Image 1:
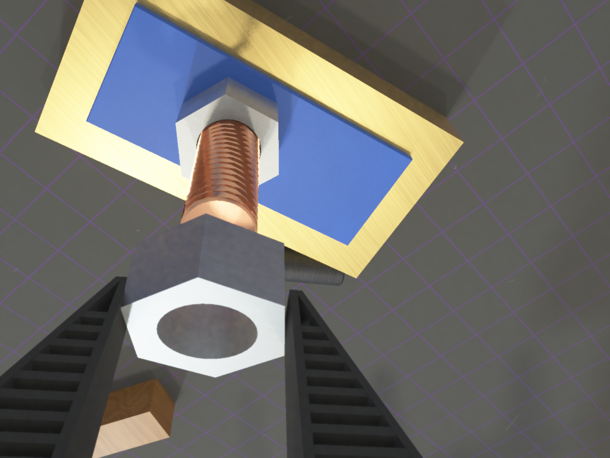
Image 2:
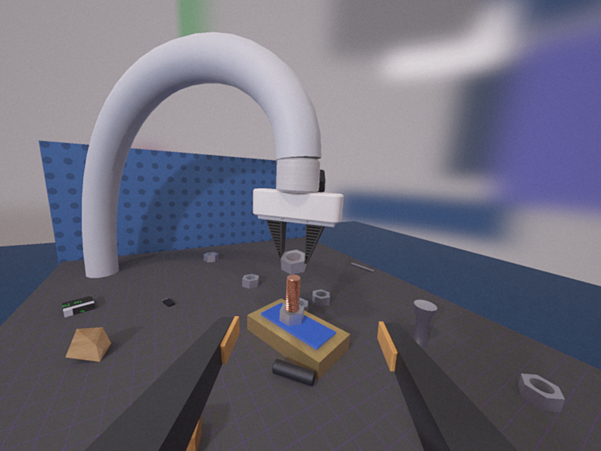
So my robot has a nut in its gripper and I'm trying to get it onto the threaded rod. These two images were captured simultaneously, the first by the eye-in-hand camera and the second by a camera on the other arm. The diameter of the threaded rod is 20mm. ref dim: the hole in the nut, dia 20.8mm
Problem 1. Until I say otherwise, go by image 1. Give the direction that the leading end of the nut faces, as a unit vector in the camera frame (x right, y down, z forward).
[-0.03, -0.73, 0.69]
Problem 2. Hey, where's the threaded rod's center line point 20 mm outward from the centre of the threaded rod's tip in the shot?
[212, 281]
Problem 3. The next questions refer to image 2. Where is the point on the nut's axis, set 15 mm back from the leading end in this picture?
[293, 257]
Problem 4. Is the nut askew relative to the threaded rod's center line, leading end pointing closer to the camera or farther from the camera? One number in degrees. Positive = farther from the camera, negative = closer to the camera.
13.3
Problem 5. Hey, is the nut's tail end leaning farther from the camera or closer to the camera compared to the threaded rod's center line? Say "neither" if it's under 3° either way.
Closer
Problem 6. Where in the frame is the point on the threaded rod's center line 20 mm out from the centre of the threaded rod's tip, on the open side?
[294, 264]
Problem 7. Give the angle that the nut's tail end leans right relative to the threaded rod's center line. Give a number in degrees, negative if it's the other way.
-4.0
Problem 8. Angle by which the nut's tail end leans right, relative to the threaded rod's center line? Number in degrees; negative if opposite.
-4.0
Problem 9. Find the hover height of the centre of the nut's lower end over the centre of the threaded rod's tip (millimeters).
16 mm
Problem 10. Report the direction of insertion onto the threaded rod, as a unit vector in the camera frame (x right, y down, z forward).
[-0.05, 0.98, 0.20]
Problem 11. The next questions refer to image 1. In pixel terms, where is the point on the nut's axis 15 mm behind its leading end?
[208, 325]
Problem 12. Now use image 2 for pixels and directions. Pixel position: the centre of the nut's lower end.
[294, 266]
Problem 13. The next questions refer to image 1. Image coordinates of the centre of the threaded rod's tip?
[218, 232]
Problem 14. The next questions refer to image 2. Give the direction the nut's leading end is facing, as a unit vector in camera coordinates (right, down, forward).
[0.02, 0.90, 0.43]
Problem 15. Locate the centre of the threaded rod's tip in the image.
[293, 277]
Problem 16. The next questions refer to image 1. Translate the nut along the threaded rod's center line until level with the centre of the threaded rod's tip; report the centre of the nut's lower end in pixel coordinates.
[218, 232]
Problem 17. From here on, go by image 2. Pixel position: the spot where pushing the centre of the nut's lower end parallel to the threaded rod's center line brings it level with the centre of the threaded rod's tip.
[293, 277]
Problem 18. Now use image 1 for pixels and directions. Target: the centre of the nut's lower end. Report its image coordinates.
[214, 269]
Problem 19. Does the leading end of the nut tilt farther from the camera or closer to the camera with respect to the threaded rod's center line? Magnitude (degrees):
Closer, 13.9°
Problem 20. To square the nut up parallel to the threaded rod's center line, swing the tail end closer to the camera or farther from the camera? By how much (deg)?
Closer, 13.9°
